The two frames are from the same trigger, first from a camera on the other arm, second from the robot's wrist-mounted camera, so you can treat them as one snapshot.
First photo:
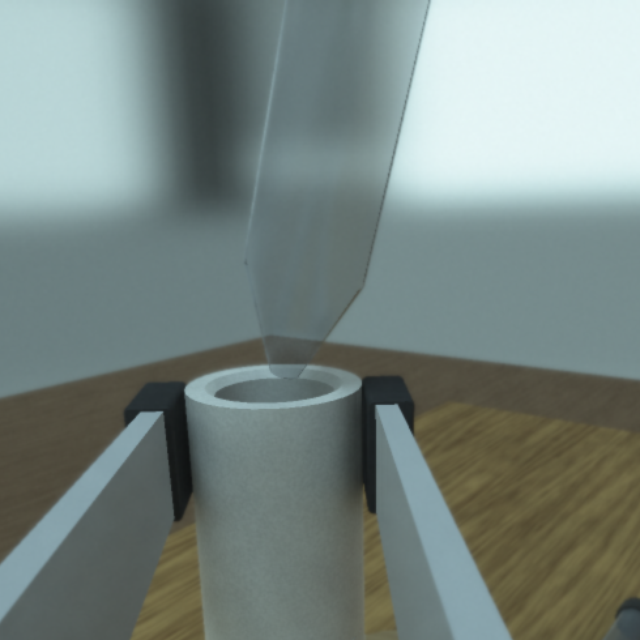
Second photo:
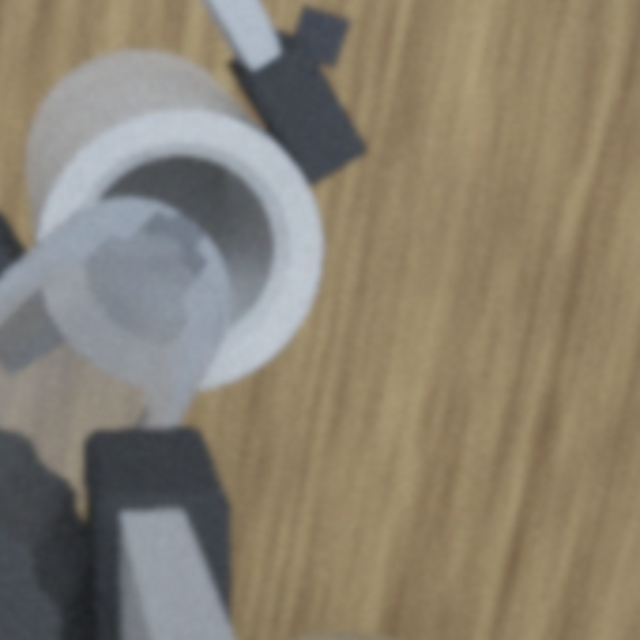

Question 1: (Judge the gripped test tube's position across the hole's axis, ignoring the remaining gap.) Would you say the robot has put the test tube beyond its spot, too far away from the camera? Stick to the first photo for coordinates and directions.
No

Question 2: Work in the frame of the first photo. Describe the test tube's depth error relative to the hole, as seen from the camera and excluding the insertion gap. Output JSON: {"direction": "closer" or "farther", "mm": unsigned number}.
{"direction": "closer", "mm": 1.7}

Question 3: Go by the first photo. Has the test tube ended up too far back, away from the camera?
No

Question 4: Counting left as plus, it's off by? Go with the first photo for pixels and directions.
-2.4 mm

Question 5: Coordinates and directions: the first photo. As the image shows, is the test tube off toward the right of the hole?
Yes

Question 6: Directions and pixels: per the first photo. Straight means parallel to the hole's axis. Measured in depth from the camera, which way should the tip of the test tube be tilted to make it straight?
Toward the camera

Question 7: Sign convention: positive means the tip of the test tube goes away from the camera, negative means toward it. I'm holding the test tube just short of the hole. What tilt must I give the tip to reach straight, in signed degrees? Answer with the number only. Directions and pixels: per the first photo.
-8

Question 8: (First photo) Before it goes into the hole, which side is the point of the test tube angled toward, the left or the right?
It's angled toward the left.

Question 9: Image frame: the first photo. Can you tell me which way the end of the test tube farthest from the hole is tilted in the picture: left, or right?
Right

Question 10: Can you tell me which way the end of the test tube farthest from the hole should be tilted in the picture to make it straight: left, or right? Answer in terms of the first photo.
Left
